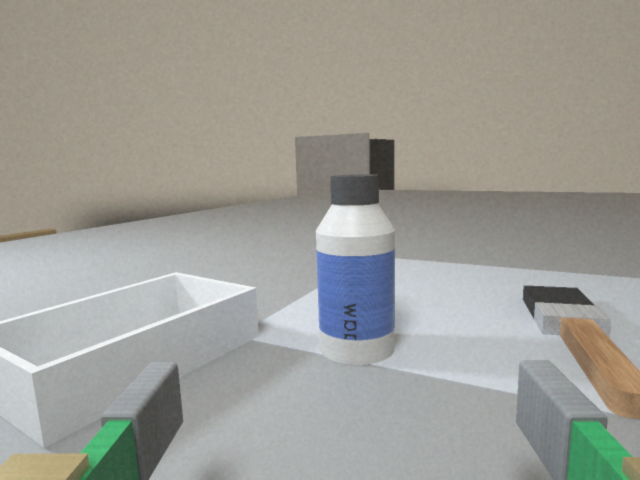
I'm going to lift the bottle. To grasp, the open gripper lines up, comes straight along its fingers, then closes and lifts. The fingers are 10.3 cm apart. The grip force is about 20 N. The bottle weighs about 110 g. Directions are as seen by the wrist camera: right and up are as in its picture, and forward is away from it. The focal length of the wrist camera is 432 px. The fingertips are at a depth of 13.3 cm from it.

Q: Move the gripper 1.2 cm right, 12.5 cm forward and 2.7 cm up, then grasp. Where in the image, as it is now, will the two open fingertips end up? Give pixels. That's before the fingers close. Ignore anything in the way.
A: (267, 275) and (440, 272)

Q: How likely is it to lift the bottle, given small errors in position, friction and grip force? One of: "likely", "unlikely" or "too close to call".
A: likely
